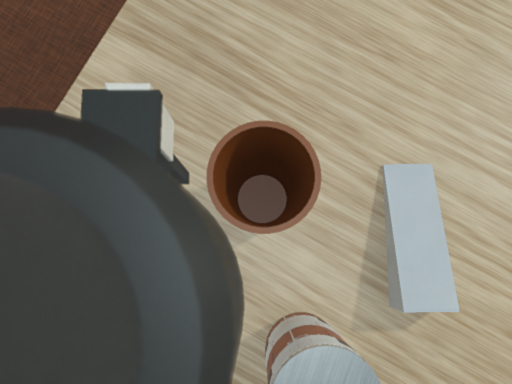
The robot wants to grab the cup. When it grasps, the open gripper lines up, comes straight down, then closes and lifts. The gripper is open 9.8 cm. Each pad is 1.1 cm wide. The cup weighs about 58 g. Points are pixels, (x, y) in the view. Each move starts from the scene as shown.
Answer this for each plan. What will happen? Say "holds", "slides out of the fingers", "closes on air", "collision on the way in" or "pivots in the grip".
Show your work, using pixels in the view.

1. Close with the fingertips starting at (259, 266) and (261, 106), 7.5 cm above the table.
Way in: clear.
The fingers overlap it by 3.3 cm from their tips.
Width at the pads: 6.1 cm
Once gripped, the pads press on it head-on.
Weight: about 58 g
Center of mass: (262, 190), 0.2 cm horizontally from the middle of where it's gripped
The pads can hold that.
Answer: holds

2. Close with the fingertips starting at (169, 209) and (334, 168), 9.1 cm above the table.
Way in: clear.
The fingers overlap it by 1.7 cm from their tips.
Width at the pads: 6.1 cm
Once gripped, the pads press on it head-on.
Weight: about 58 g
Center of mass: (262, 190), 0.3 cm horizontally from the middle of where it's gripped
The pads can hold that.
Answer: holds

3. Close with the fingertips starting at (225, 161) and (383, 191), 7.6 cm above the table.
Way in: a finger hits the cup at (221, 148).
Answer: collision on the way in

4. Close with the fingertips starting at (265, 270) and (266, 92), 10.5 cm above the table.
Way in: clear.
The fingers overlap it by 0.2 cm from their tips.
Width at the pads: 6.1 cm
Once gripped, the pads press on it head-on.
Weight: about 58 g
Center of mass: (262, 190), 0.5 cm horizontally from the middle of where it's gripped
The pads can hold that.
Answer: holds

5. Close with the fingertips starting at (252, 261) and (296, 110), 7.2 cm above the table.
Way in: clear.
The fingers overlap it by 3.6 cm from their tips.
Width at the pads: 6.1 cm
Once gripped, the pads press on it head-on.
Weight: about 58 g
Center of mass: (262, 190), 0.7 cm horizontally from the middle of where it's gripped
The pads can hold that.
Answer: holds

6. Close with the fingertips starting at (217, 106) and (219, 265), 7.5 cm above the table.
Way in: clear.
The fingers overlap it by 3.3 cm from their tips.
They meet a corner or a slope.
That's too steep for friction to hold.
Answer: slides out of the fingers
